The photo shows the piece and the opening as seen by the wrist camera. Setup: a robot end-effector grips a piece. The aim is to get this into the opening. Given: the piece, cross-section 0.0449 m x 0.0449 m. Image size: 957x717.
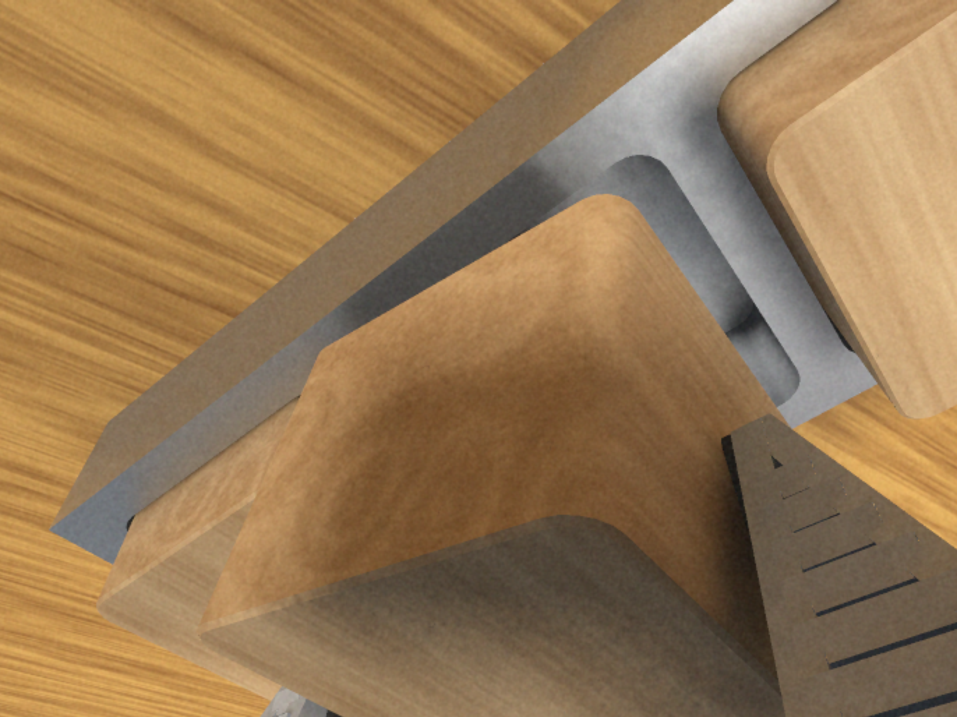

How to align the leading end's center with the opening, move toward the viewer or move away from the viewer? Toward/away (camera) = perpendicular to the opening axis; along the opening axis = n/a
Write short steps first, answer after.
Leading end at x=557, y=403, opening at x=590, y=372
Gap along the axis ≈ 11.5 mm
Pushed straight in, it lands at x=548, y=350
Its miss has a component of 30.1 px toward the viewer
Scale that way ≈ 5.85 px/mm
Offset = 30.1 / 5.85 = 5.1 mm
=> away
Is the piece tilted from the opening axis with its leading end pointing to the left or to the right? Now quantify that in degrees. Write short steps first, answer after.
Leading end at x=557, y=403
30 mm back along its center line: x=528, y=628
If it were straight, that would be at x=591, y=605
The difference has a component of 69.0 px to the left
At about 10.45 px/mm, that's 69.0 / 10.45 = 6.6 mm
Its back end leans asin(6.6 / 30) = 13° that way, so its leading end points to the right
=> 13° right
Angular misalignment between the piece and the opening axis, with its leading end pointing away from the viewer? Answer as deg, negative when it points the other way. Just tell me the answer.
-6
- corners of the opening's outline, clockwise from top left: x=352, y=355, x=648, y=138, x=810, y=389, x=551, y=529
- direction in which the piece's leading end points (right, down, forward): [0.14, -0.74, 0.65]
